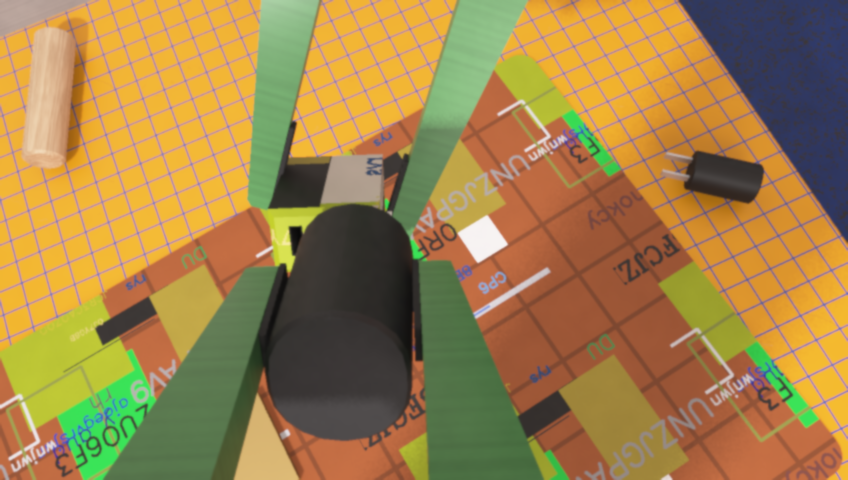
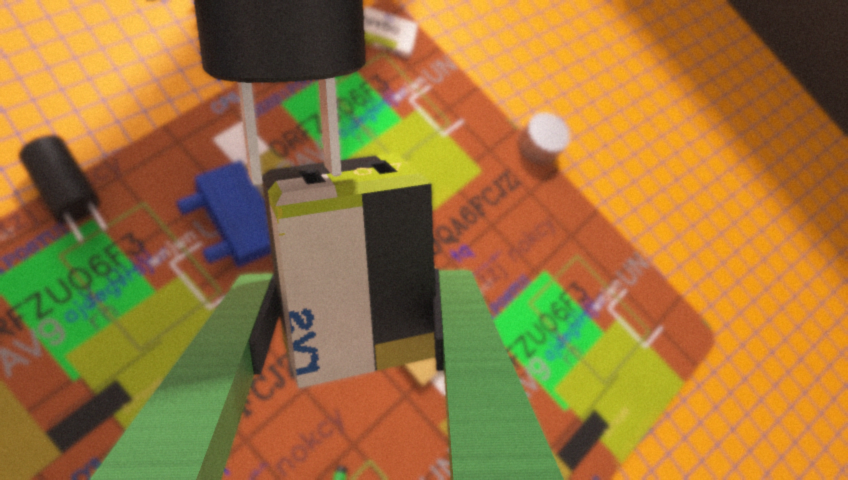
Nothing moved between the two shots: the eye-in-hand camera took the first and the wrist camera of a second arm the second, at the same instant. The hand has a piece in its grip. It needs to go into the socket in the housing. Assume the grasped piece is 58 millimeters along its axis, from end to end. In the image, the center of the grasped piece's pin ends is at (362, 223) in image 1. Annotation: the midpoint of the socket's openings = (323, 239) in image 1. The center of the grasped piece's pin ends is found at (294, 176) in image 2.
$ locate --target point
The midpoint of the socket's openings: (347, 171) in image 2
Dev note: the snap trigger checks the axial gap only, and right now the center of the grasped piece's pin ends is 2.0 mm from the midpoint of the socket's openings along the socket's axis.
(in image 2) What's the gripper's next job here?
Move the piece 9 mm right and 7 mm away from the camera. Then push it straight in.
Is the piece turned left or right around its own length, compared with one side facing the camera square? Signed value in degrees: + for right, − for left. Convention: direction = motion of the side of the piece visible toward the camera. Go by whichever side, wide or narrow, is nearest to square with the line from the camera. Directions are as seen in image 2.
8
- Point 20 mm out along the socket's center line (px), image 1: (314, 282)
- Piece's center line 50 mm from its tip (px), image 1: (343, 352)
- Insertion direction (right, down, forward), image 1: [-0.03, -0.46, 0.89]
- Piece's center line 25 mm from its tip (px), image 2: (280, 16)
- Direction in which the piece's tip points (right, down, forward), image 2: [0.02, 0.93, 0.37]
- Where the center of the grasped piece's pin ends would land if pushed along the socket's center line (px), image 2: (296, 188)
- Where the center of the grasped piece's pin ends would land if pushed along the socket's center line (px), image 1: (362, 219)
